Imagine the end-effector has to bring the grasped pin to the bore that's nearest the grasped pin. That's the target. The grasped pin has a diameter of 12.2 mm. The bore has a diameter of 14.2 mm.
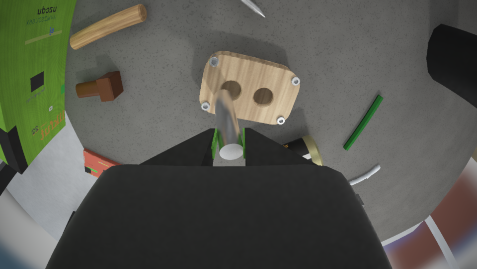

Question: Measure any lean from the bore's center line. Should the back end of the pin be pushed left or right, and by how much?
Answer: Left, 6°
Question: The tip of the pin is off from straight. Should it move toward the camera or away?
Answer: away
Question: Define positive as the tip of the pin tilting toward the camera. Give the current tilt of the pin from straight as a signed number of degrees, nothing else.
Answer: 11
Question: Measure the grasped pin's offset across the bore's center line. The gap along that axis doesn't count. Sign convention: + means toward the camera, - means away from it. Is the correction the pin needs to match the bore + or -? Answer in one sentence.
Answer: The correction is +.
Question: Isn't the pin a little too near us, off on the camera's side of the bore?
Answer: No
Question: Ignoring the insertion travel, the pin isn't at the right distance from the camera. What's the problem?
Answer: It's too far from the camera.
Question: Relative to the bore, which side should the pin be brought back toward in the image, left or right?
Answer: Right
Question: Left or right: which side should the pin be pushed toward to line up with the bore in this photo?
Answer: right
